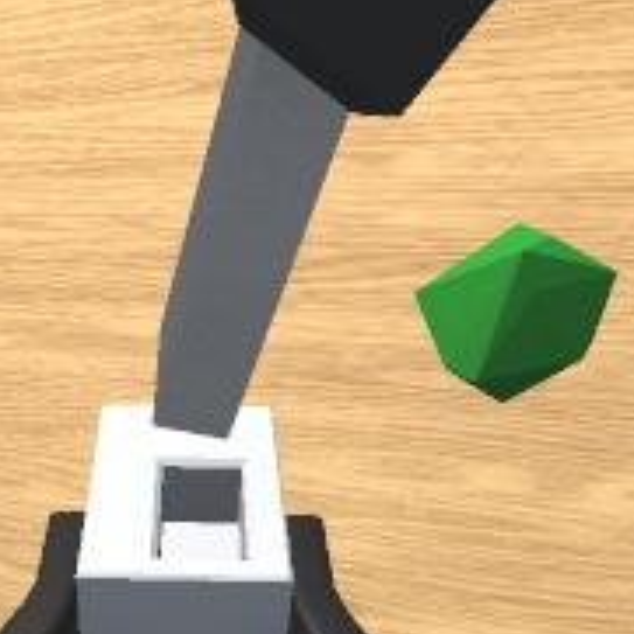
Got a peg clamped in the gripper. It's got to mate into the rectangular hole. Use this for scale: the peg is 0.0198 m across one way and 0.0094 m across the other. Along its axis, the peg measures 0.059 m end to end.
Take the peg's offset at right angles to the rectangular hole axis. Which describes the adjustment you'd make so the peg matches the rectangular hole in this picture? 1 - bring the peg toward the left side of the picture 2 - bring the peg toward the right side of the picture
2
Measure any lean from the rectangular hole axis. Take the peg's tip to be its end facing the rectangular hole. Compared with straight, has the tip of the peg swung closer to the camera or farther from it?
farther
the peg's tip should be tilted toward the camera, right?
yes
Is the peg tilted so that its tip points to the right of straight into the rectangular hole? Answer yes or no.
no
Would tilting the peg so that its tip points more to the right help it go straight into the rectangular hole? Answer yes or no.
yes
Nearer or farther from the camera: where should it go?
farther
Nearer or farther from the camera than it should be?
nearer
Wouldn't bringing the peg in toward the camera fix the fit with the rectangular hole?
No
